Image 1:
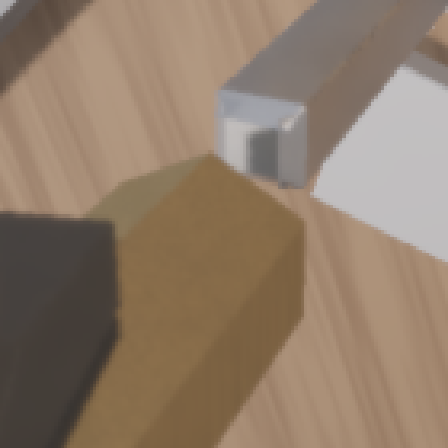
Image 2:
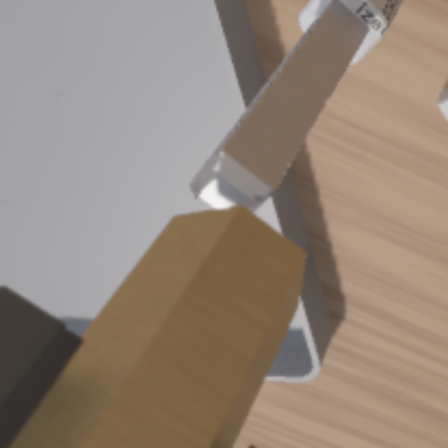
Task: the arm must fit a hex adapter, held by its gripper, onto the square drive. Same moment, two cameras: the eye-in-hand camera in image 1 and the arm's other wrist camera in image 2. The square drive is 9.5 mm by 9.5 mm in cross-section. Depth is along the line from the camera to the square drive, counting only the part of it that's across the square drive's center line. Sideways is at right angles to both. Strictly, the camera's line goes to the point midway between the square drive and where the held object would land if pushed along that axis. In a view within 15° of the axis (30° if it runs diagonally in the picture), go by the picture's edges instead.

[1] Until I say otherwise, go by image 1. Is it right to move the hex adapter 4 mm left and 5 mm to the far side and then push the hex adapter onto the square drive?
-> No. That move goes the wrong way. Move the hex adapter 4 mm left and 5 mm to the near side. Then push it straight on.
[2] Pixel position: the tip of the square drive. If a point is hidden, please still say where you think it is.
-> (252, 149)
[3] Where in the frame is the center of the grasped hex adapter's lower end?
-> (215, 247)
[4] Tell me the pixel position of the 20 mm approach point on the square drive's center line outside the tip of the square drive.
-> (145, 262)
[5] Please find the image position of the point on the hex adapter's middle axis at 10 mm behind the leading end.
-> (160, 310)
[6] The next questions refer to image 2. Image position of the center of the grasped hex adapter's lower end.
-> (239, 261)
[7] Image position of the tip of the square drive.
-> (225, 197)
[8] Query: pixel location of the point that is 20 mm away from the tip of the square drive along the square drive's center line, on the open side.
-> (158, 296)
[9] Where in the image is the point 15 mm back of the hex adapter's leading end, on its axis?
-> (188, 344)
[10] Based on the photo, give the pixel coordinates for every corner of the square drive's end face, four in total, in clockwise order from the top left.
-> (216, 165), (262, 199), (233, 227), (188, 195)
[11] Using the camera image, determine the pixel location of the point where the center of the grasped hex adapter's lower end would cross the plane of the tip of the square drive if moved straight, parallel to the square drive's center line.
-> (260, 223)
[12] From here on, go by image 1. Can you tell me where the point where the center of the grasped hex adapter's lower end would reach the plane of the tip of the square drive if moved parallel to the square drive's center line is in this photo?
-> (253, 203)
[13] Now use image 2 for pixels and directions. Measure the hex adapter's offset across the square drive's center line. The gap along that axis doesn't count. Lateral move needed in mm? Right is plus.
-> -6 mm
